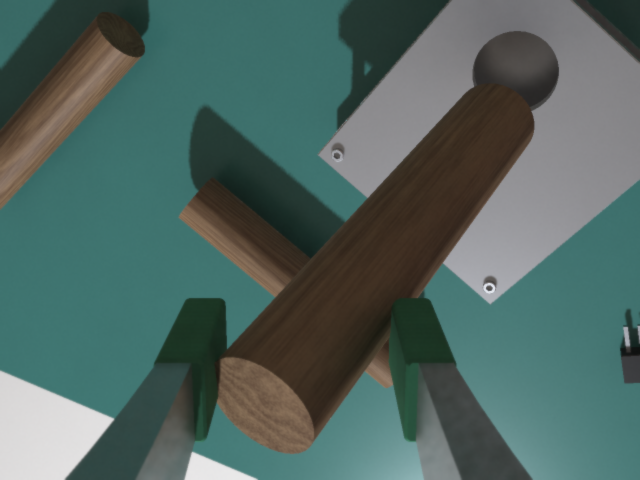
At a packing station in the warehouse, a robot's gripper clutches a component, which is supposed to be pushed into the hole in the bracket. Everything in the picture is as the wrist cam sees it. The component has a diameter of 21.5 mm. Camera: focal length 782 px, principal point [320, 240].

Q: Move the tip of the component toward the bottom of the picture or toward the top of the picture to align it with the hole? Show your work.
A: Leading end at [494, 121], hole at [514, 73]
Gap along the axis ≈ 47.0 mm
Pushed straight in, it lands at [506, 76]
Its miss has a component of 3.7 px toward the bottom of the picture
Scale that way ≈ 3.16 px/mm
Offset = 3.7 / 3.16 = 1.2 mm
So: Up

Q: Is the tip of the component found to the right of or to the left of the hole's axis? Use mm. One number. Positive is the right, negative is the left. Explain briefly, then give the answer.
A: Leading end at [494, 121], hole at [514, 73]
Gap along the axis ≈ 47.0 mm
Pushed straight in, it lands at [506, 76]
Its miss has a component of 7.9 px to the left
Scale that way ≈ 3.25 px/mm
Offset = 7.9 / 3.25 = 2.4 mm
So: -2.4

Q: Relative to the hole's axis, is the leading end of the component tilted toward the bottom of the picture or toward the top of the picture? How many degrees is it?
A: 11 degrees up

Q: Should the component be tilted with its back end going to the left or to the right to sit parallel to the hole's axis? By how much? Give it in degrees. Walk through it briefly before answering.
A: Leading end at [494, 121]
50 mm back along its center line: [413, 220]
If it were straight, that would be at [474, 192]
The difference has a component of 61.0 px to the left
At about 4.67 px/mm, that's 61.0 / 4.67 = 13.1 mm
Its back end leans asin(13.1 / 50) = 15° that way, so its leading end points to the right
So: 15 degrees right

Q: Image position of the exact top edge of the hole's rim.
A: [519, 31]

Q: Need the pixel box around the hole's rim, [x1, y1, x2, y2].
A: [472, 31, 558, 114]

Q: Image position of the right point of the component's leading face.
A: [534, 129]

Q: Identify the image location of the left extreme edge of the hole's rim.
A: [472, 70]

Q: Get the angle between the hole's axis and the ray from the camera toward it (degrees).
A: 14

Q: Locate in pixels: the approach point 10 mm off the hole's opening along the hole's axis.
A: [513, 81]

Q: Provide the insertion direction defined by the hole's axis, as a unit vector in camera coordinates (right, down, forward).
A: [0.27, -0.43, 0.86]
